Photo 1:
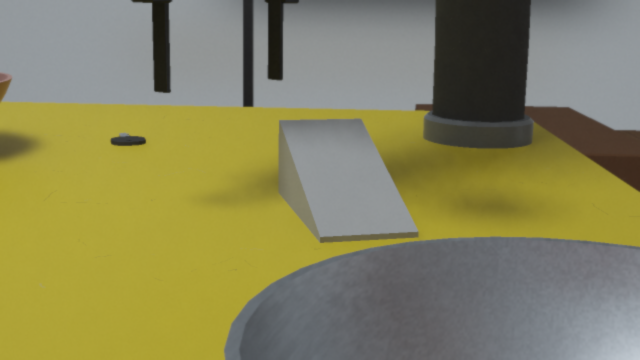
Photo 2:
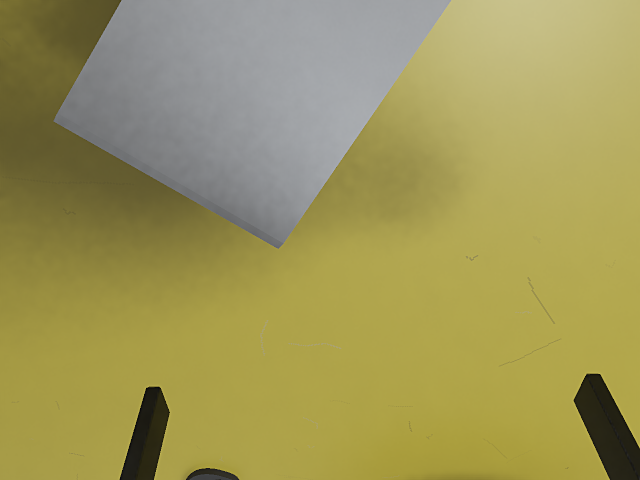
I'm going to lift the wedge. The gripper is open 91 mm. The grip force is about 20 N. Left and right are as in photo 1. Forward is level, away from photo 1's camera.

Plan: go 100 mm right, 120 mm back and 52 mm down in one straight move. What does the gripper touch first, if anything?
Nothing
